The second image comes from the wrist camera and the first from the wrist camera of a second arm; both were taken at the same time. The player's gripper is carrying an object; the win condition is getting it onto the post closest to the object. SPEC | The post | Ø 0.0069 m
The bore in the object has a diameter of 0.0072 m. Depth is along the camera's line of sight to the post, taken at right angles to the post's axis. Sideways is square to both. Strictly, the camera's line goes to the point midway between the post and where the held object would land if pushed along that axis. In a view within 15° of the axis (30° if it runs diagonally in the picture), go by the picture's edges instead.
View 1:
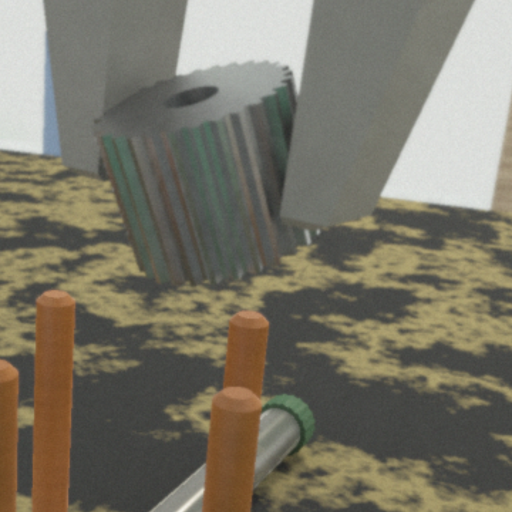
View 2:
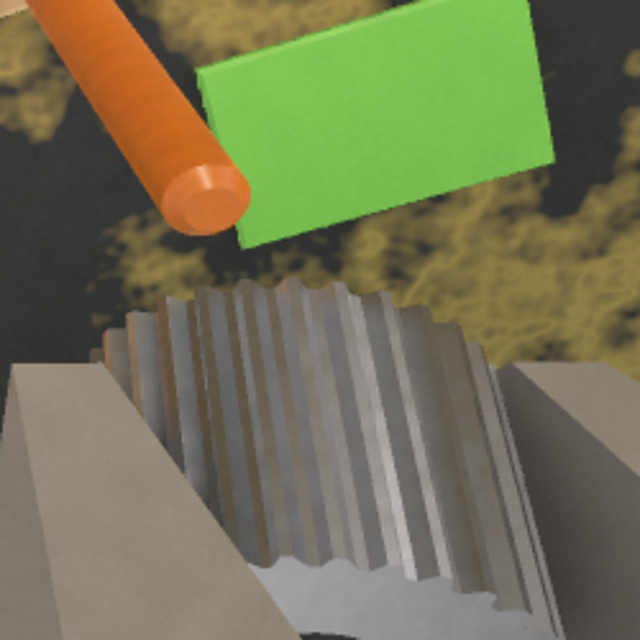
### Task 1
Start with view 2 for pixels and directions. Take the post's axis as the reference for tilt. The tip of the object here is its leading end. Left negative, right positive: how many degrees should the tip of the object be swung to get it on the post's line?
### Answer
-20°
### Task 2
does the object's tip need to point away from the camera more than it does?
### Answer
yes
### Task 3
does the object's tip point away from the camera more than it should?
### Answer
no
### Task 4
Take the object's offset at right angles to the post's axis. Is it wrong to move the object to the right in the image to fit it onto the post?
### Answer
No
